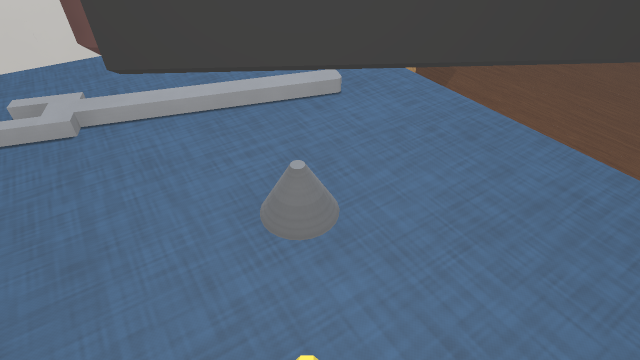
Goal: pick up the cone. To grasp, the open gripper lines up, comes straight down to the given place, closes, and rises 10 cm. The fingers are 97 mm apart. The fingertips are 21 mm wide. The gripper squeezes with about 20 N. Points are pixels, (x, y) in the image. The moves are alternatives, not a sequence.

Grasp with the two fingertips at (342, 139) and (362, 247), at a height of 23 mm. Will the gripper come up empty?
Yes.

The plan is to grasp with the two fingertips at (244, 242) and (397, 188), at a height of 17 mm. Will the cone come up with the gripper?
No

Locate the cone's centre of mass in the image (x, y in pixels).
(299, 197)
